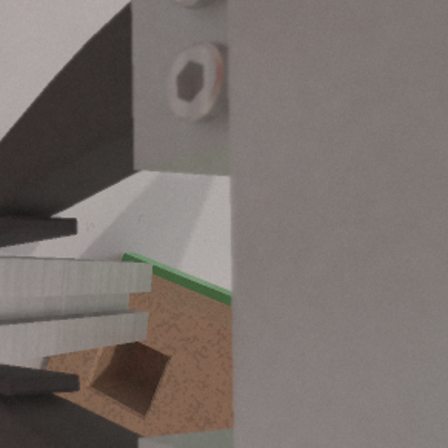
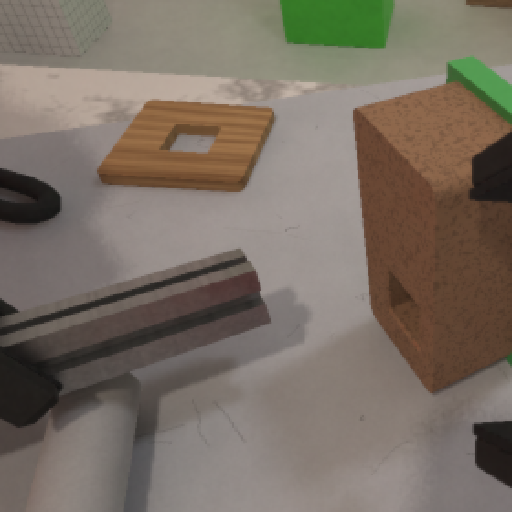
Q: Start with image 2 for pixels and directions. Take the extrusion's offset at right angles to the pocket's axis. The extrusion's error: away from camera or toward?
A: Away from the camera.
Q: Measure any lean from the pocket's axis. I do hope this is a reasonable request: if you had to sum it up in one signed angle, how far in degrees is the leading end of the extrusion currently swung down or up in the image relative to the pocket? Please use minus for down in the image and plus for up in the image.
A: -3°
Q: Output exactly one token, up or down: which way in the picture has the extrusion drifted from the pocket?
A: up
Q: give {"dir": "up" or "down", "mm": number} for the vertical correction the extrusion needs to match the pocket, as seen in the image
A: {"dir": "down", "mm": 19.1}
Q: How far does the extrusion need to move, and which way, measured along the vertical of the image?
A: 19.1 mm toward the bottom
